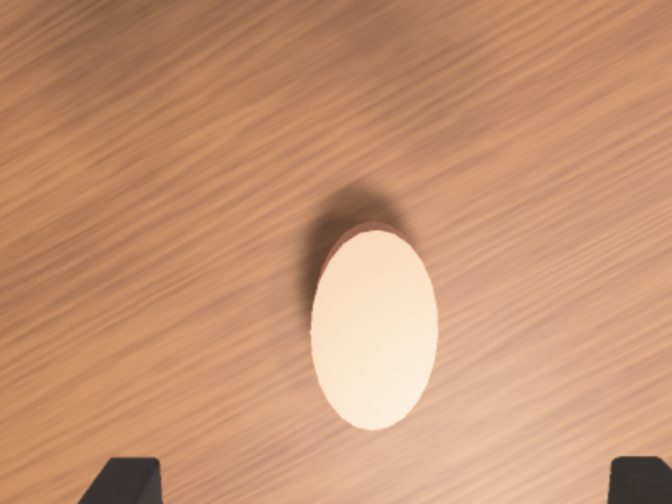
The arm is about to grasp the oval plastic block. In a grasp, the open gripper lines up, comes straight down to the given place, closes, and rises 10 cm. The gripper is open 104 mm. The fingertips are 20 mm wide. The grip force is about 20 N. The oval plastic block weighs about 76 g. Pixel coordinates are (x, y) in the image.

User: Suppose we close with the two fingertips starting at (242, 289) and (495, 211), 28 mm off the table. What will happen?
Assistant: The fingers miss it, and close on air.
